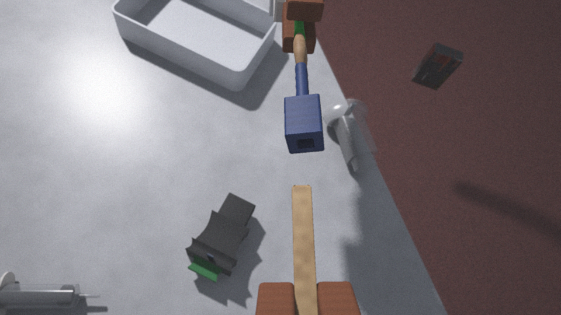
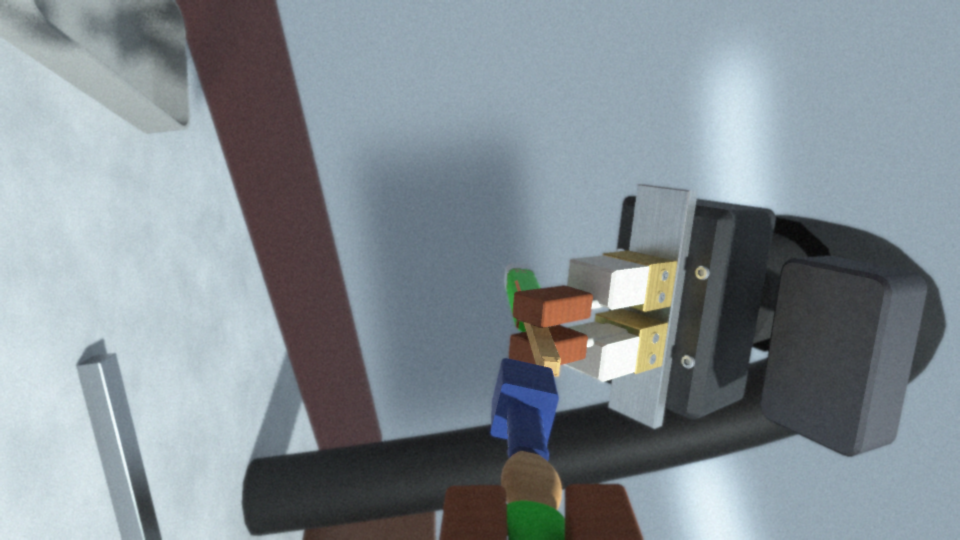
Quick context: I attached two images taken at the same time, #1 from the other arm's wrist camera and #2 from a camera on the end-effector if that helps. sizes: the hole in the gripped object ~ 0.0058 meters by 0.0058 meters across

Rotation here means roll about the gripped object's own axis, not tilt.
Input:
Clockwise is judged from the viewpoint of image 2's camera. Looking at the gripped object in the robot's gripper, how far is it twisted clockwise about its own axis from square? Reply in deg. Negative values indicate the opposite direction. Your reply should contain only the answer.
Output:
14

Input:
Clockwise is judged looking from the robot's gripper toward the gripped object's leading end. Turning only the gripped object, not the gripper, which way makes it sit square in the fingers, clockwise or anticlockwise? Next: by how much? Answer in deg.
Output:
anticlockwise, 14°

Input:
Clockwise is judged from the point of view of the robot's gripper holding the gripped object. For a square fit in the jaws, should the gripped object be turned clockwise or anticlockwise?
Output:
anticlockwise

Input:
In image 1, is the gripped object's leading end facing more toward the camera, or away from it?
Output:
toward

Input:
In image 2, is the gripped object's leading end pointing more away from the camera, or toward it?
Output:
away

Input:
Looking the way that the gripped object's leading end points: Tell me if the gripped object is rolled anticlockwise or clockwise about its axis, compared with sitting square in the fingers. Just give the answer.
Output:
clockwise
